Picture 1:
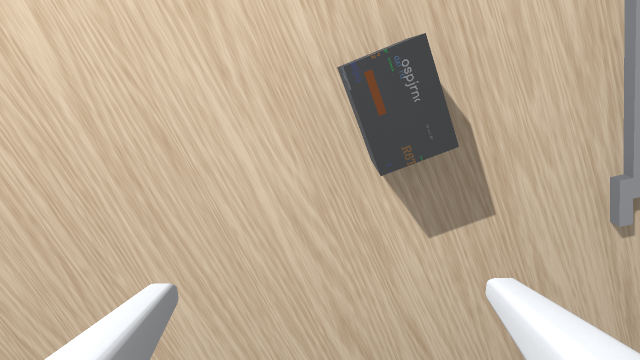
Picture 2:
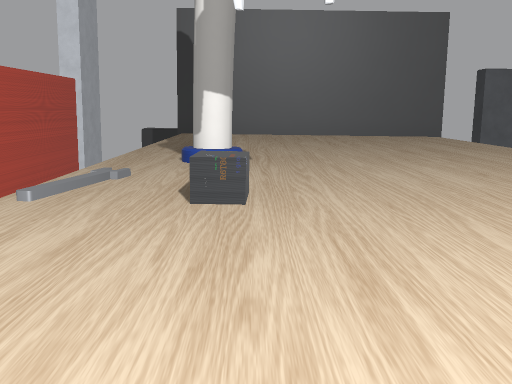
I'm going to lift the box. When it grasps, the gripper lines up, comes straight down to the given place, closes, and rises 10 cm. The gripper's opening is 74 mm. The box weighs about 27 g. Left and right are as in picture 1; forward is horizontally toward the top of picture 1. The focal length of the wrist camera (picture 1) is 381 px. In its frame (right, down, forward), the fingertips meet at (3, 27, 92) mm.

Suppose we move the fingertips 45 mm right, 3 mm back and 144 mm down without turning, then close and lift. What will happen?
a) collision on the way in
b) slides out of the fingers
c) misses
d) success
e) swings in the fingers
b

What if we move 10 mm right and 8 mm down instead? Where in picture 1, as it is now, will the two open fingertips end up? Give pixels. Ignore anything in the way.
(228, 276) and (513, 271)
